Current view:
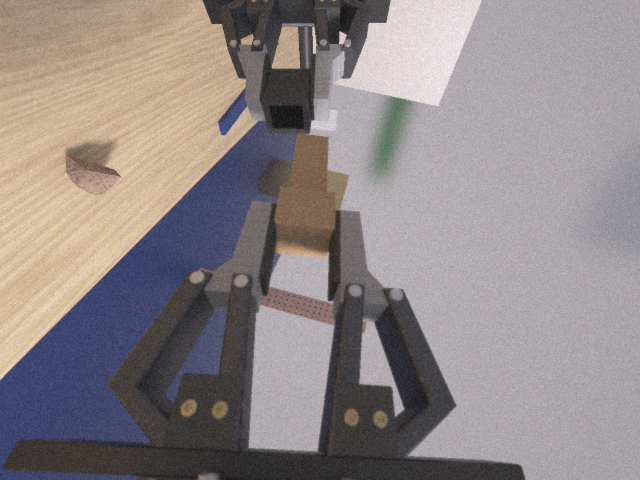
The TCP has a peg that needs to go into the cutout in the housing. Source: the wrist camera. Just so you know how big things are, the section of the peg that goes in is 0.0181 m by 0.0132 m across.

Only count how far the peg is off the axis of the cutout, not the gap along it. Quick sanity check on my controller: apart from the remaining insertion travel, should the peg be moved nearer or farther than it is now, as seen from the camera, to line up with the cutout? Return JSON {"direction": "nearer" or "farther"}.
{"direction": "nearer"}

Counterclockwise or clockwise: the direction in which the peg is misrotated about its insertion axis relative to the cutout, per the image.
clockwise

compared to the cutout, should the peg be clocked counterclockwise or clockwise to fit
counterclockwise

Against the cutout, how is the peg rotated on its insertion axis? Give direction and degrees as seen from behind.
Clockwise 7°

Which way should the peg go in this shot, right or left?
It should go left.
